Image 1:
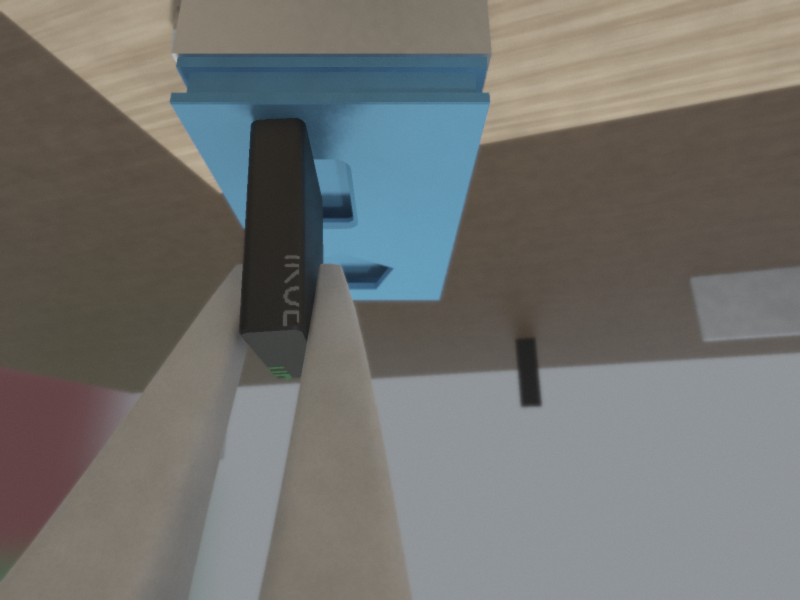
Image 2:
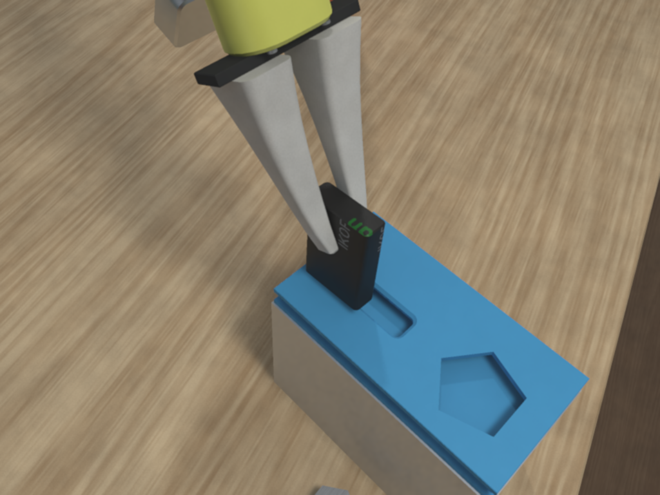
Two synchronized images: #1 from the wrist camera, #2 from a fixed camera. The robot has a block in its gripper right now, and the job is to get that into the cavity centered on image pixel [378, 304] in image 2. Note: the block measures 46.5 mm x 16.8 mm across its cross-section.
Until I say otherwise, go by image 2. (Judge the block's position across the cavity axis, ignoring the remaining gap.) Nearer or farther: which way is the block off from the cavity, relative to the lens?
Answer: Farther

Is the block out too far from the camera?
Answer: Yes

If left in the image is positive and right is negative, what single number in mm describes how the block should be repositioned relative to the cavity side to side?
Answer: -27.2 mm

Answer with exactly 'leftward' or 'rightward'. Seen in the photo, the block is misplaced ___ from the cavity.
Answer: leftward

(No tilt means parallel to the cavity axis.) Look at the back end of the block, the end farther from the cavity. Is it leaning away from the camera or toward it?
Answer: Away

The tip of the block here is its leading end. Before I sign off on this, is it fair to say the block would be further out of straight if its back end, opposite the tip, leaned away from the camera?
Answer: Yes

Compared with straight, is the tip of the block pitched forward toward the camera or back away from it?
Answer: The tip is pitched forward toward the camera.
